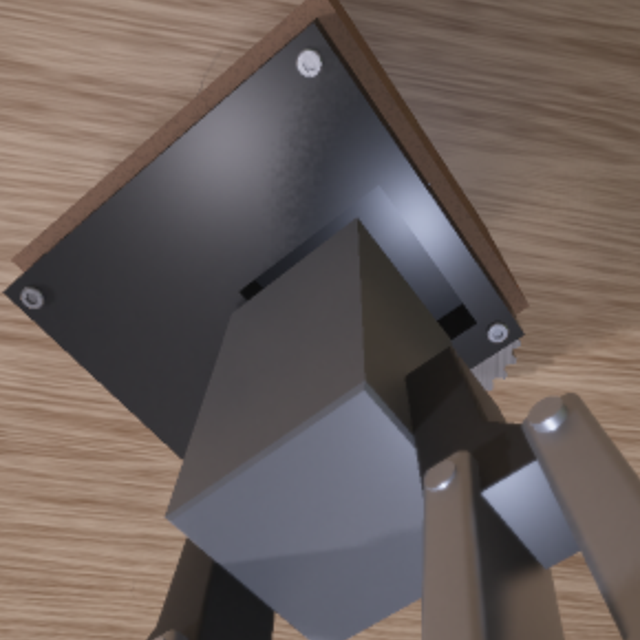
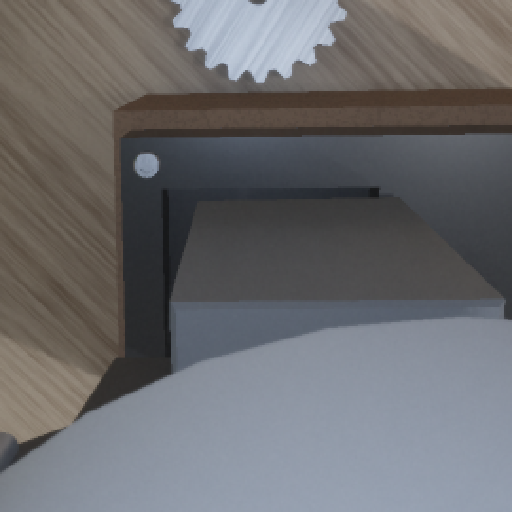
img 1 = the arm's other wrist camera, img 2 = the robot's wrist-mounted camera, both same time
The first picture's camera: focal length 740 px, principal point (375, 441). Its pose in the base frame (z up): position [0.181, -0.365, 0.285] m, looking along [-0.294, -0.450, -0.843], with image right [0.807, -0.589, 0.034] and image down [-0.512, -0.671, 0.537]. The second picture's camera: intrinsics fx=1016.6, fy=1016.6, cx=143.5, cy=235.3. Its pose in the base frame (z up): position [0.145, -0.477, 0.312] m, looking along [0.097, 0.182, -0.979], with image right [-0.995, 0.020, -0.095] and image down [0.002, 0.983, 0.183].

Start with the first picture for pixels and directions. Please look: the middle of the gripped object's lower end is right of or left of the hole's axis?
left

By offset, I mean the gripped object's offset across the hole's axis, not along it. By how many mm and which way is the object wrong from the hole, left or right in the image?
5 mm left

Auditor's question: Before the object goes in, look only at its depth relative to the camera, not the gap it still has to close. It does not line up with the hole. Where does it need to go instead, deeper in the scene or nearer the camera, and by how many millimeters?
Nearer the camera, 4 mm

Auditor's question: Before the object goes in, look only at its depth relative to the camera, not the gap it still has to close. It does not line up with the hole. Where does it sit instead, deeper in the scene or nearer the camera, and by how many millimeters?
Deeper in the scene, 4 mm

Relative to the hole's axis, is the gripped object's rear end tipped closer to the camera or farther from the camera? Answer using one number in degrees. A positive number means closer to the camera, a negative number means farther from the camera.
0
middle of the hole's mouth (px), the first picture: (360, 307)
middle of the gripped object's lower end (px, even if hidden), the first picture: (343, 325)
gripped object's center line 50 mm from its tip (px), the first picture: (342, 426)
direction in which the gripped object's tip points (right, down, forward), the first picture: [-0.03, -0.54, 0.84]
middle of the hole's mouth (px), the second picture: (269, 292)
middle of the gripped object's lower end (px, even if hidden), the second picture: (298, 295)
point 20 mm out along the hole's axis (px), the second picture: (272, 317)
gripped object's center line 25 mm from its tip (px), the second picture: (305, 328)
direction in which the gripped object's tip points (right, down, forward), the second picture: [0.09, -0.18, 0.98]
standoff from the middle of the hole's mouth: 3 mm
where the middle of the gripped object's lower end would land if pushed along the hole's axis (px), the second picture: (297, 291)
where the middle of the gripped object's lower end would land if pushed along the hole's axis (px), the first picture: (343, 320)
